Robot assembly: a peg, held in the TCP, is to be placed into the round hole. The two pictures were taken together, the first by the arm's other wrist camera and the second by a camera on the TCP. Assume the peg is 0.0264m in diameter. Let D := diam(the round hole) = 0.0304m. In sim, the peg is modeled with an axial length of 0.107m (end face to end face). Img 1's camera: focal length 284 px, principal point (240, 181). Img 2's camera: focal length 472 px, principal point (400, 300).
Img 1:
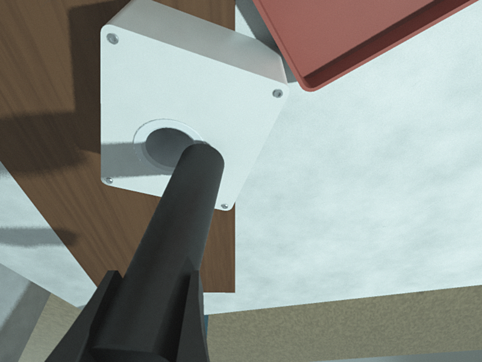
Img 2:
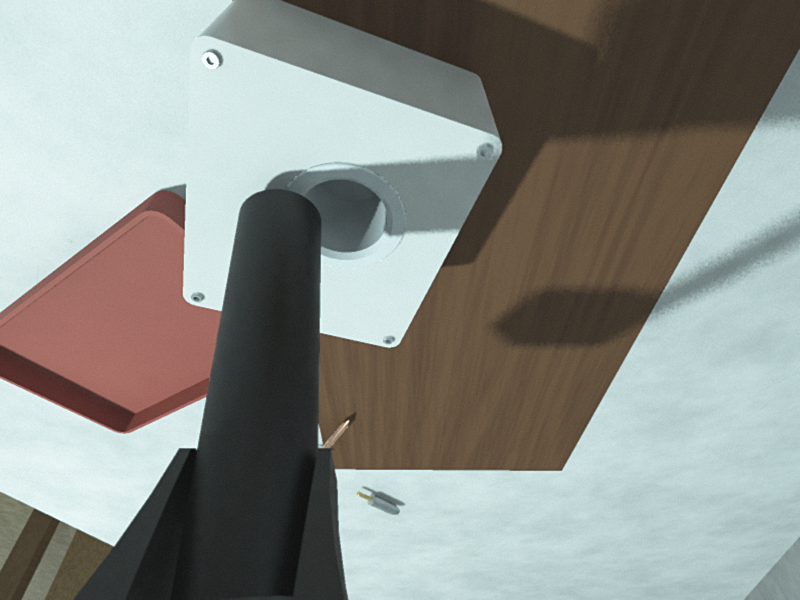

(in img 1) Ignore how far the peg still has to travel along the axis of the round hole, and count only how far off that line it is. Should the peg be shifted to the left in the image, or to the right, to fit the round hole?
It should be shifted to the left.

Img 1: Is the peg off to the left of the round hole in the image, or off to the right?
It's off to the right.

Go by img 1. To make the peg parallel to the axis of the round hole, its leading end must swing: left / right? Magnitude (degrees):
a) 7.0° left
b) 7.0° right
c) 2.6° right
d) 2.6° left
a

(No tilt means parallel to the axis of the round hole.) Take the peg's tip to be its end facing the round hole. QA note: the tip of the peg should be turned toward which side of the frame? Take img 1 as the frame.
Left

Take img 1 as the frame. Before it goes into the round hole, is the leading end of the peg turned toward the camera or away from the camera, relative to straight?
away

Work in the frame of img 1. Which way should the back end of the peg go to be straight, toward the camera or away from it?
Away from the camera, by 4.9°.

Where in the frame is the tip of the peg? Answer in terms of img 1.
(202, 162)

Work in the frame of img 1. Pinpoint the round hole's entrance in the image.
(170, 150)

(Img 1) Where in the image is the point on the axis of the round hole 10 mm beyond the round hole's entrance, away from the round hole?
(167, 161)

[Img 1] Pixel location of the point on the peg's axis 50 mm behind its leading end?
(181, 224)

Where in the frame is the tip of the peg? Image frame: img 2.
(280, 221)

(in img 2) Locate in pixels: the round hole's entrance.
(342, 221)

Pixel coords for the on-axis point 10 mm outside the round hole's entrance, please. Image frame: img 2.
(340, 239)

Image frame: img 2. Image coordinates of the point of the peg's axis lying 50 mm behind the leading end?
(268, 350)

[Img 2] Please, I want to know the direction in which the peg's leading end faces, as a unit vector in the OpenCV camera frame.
[-0.09, -0.78, 0.62]

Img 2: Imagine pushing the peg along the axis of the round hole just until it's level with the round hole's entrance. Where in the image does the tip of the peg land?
(283, 211)

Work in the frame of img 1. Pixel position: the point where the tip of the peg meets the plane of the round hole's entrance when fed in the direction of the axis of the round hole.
(203, 156)

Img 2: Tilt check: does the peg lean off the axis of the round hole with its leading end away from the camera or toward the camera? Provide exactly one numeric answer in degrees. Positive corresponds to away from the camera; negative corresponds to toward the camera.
-4.8
